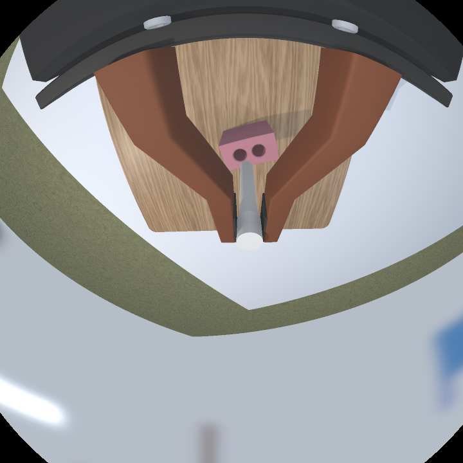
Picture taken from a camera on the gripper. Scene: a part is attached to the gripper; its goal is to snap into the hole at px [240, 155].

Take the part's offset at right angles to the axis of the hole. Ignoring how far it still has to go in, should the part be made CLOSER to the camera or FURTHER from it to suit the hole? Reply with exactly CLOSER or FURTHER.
FURTHER
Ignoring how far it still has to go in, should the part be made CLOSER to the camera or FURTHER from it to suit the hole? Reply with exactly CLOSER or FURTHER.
FURTHER
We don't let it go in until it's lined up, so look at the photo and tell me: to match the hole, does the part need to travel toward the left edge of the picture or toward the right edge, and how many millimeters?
Toward the left edge, 5.0 mm
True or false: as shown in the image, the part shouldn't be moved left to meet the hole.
False
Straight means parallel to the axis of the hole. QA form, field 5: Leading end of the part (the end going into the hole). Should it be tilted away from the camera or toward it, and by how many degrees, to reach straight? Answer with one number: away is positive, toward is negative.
-2°
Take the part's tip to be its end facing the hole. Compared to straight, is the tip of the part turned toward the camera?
No
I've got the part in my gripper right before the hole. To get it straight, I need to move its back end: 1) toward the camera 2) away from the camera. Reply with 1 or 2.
2
